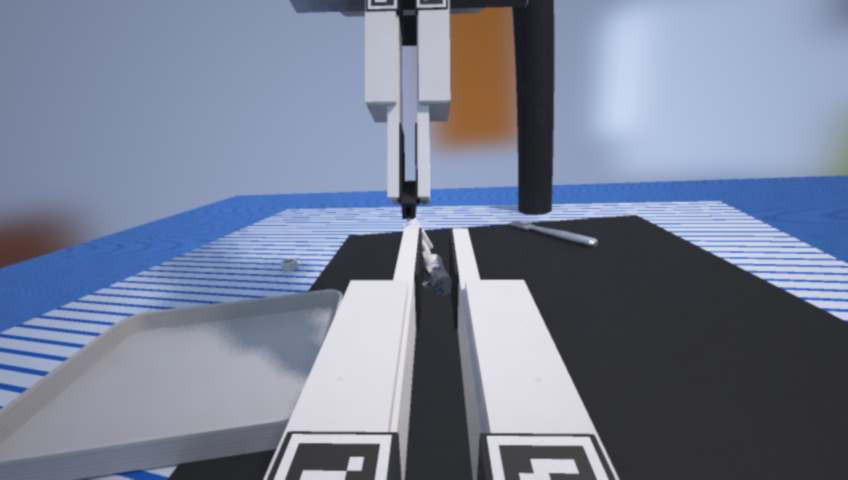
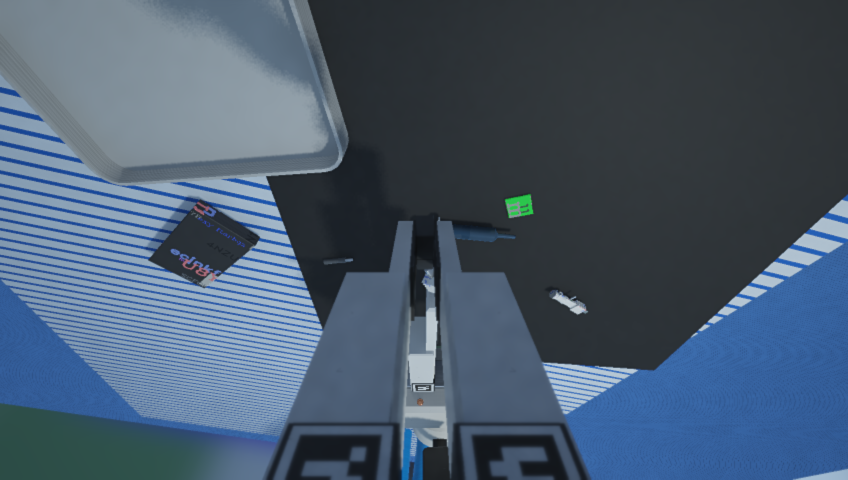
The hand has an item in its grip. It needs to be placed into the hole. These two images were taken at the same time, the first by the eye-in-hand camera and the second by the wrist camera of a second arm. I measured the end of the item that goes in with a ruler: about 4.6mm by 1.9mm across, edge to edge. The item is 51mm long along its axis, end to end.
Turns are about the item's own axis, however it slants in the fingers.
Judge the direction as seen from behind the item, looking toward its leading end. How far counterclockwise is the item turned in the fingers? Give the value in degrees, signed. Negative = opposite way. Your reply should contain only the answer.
25
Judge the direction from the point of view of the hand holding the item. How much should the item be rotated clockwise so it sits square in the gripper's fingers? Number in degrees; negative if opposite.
25
